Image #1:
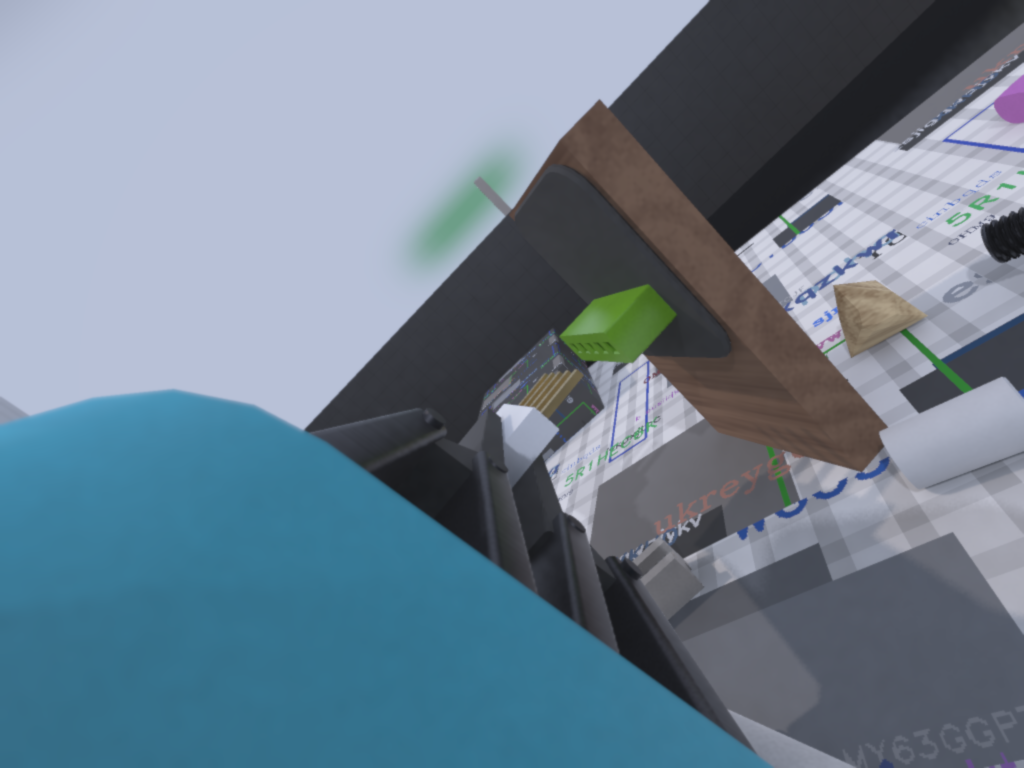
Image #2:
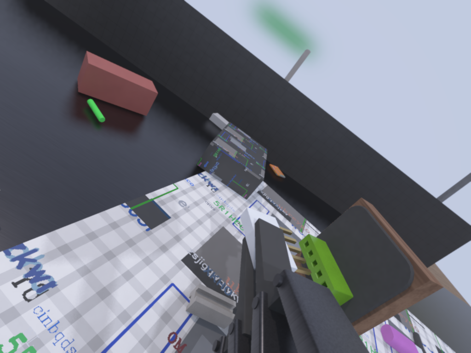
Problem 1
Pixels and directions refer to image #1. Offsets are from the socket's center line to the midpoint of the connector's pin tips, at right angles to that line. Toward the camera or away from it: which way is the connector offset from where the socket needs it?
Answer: Away
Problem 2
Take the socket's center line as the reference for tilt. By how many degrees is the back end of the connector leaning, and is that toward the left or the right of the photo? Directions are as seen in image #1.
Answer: 3°, toward the right.
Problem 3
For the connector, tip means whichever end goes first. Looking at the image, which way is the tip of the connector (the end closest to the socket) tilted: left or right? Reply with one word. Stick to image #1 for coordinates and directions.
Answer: left
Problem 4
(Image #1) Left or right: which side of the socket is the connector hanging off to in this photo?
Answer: left
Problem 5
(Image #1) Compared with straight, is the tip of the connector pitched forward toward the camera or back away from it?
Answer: The tip is pitched back away from the camera.
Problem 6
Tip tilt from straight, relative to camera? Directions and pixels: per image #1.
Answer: 4° away from the camera.
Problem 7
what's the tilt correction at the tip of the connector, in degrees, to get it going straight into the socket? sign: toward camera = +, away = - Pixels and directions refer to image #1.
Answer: +4°
